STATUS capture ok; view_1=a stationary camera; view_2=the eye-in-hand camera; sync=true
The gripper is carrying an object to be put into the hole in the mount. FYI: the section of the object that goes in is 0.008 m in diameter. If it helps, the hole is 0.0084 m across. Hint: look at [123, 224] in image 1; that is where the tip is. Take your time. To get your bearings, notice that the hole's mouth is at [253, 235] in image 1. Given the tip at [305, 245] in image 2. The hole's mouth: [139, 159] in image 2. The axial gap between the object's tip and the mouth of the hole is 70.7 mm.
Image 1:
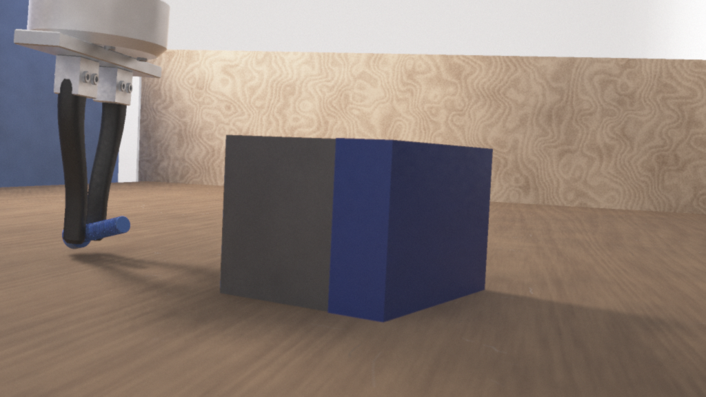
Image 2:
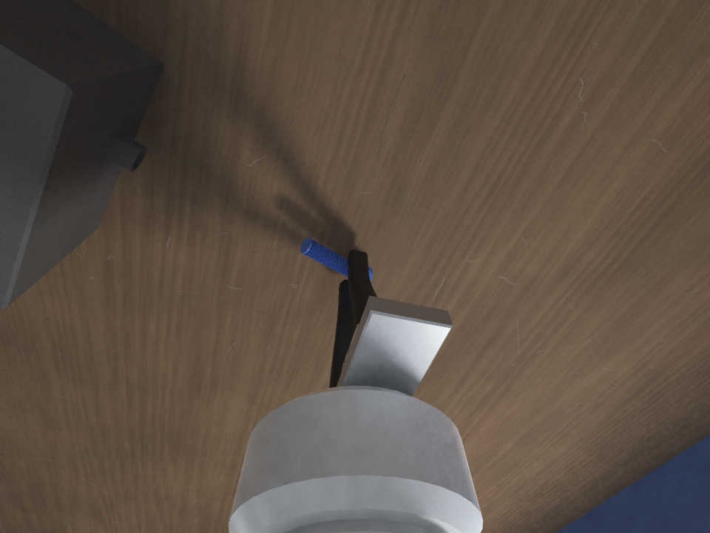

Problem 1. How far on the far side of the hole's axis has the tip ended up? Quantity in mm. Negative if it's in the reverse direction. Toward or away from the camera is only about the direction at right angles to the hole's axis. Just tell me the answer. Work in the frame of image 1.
-3.4
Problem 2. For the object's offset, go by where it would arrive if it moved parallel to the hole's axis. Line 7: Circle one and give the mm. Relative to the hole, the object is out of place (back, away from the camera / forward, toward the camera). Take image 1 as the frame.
Forward, toward the camera, 3.4 mm
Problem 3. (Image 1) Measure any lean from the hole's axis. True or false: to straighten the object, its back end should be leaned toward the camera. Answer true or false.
true
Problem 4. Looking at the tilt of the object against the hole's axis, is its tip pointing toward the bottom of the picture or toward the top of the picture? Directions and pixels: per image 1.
up
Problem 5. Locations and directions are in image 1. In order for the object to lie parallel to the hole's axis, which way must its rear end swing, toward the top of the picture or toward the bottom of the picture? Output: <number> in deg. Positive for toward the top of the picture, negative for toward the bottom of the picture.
13
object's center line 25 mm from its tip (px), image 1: [90, 232]
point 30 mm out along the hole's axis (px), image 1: [197, 228]
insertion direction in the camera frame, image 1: [0.85, 0.07, -0.52]
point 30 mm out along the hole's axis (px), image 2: [215, 203]
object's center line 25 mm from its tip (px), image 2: [345, 267]
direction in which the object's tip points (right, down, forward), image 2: [-0.70, -0.39, -0.60]
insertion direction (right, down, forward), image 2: [-0.79, -0.48, -0.38]
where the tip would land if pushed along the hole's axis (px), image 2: [144, 150]
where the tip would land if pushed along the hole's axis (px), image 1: [247, 239]
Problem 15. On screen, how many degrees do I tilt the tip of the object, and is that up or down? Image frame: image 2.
2°, up
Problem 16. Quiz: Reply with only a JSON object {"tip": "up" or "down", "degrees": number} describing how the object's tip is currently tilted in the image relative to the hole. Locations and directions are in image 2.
{"tip": "down", "degrees": 2}
